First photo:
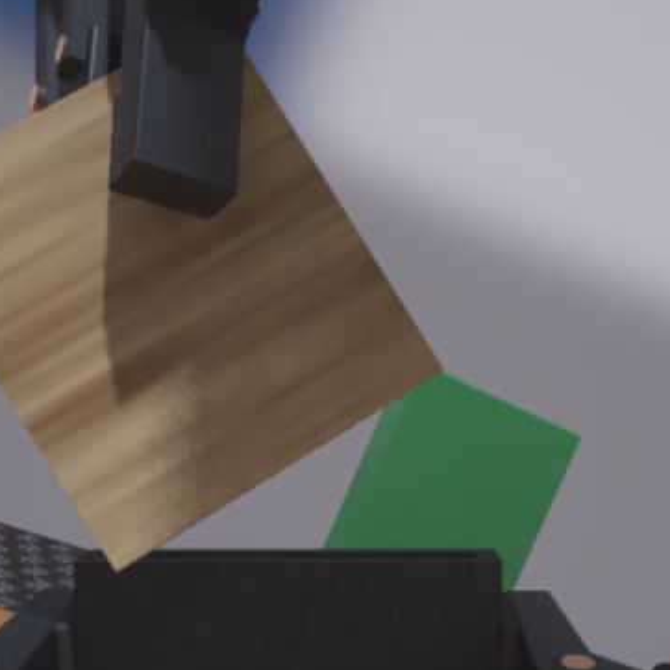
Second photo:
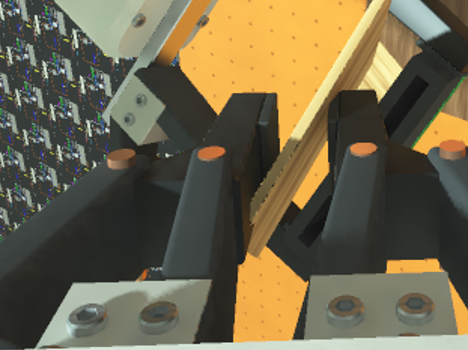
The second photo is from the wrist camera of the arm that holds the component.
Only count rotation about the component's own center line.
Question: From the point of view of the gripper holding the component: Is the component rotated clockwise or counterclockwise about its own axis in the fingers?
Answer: Clockwise
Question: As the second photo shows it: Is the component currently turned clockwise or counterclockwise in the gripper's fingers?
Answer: Clockwise
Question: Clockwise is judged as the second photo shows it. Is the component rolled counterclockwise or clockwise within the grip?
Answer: Clockwise
